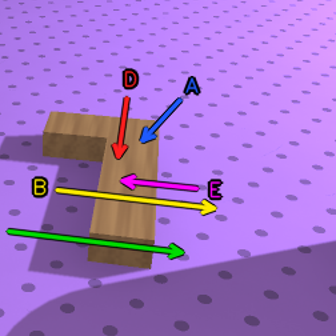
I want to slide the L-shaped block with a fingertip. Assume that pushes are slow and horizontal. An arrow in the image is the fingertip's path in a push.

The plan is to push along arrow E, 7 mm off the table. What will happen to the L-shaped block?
It slides, and turns clockwise by about 10° (seen from above).
